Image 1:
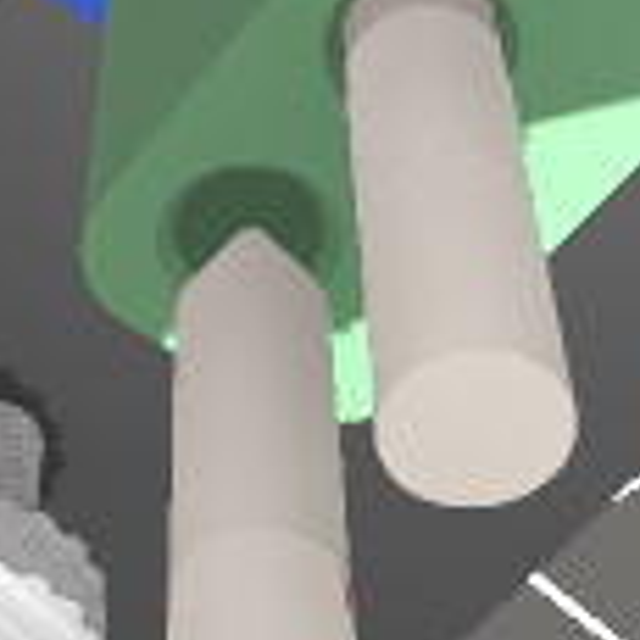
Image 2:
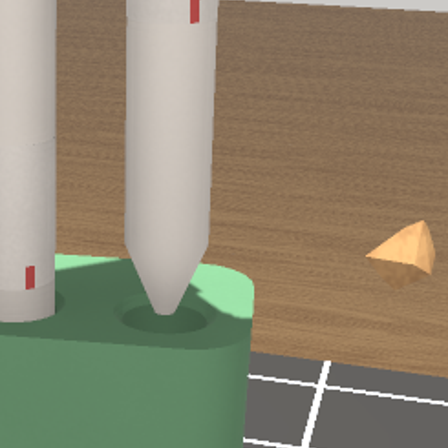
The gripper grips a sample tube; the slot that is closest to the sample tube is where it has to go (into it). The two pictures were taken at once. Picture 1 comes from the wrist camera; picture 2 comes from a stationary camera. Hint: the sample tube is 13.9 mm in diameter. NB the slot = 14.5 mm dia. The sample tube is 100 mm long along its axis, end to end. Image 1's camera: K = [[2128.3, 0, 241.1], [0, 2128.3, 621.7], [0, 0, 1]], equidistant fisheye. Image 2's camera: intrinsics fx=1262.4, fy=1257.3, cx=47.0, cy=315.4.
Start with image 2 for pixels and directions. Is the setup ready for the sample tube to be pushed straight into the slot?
Yes. It's lined up and straight, so guide it straight in.
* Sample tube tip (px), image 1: (250, 243)
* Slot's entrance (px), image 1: (249, 242)
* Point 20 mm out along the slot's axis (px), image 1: (250, 368)
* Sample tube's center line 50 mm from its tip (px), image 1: (260, 600)
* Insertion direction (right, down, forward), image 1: [0.00, -0.69, 0.72]
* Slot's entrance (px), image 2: (164, 312)
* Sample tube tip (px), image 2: (164, 310)
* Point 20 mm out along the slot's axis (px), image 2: (169, 200)
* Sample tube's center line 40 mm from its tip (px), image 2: (170, 78)
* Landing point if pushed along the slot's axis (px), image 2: (164, 311)
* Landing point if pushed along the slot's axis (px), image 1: (250, 242)
